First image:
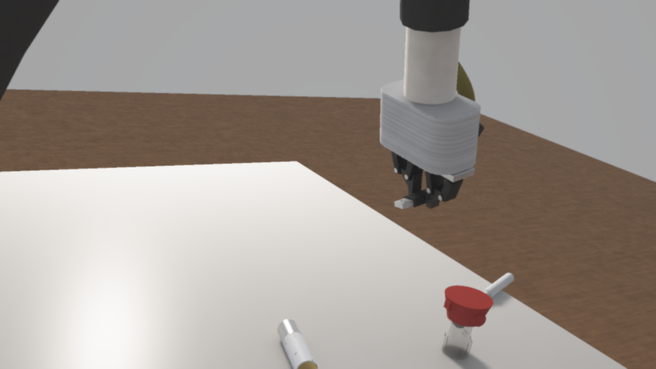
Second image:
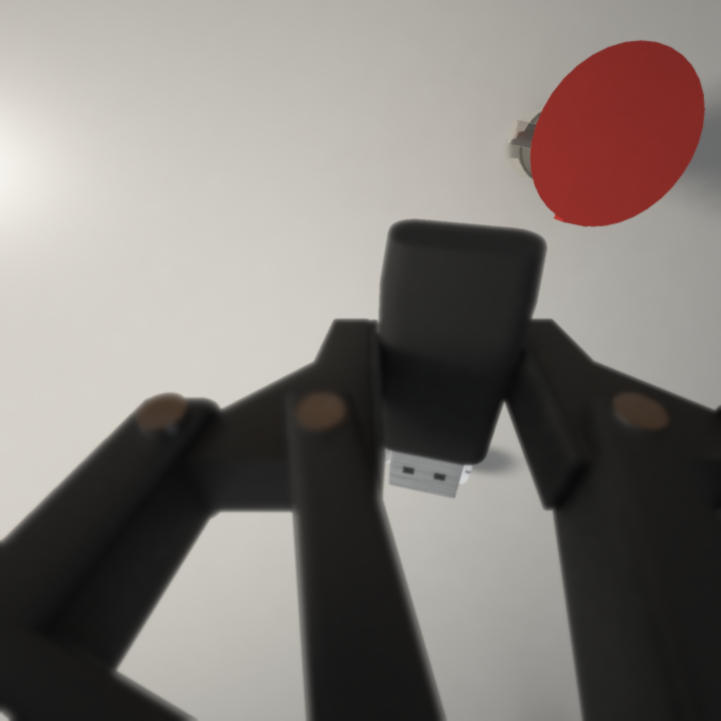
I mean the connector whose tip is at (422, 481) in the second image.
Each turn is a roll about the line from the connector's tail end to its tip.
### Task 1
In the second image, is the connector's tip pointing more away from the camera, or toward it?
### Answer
Away
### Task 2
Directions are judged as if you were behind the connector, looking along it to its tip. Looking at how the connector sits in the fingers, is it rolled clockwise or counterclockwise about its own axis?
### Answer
Clockwise
